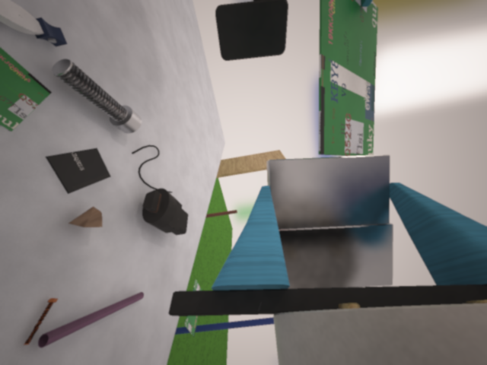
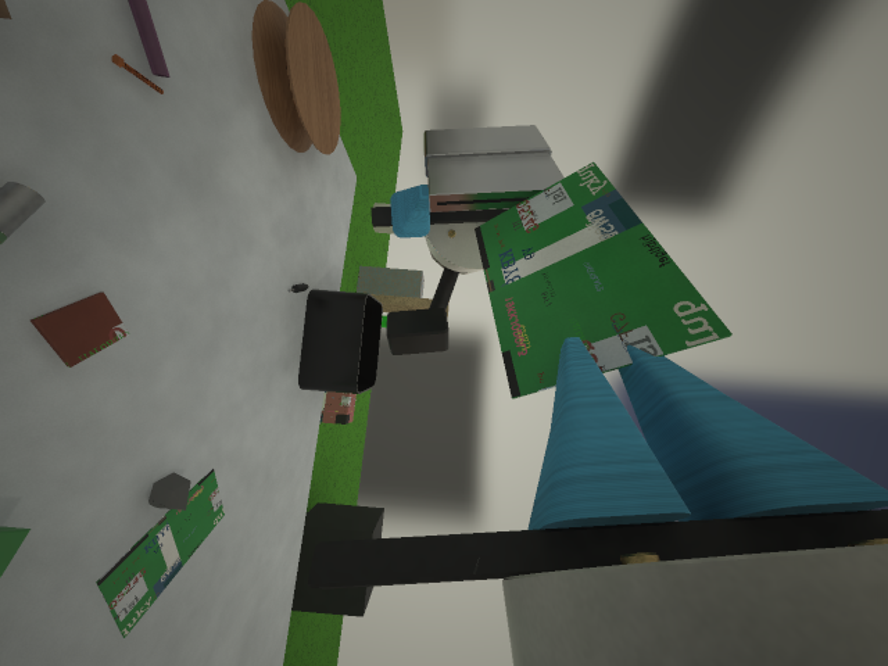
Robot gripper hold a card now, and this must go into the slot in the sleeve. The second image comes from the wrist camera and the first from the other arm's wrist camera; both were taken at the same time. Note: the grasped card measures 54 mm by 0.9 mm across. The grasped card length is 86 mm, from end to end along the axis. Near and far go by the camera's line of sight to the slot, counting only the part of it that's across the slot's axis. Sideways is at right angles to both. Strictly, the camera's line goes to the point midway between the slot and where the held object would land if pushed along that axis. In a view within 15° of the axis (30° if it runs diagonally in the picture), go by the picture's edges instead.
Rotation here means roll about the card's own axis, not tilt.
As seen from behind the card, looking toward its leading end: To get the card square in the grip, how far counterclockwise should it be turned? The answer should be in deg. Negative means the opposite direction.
-30.6
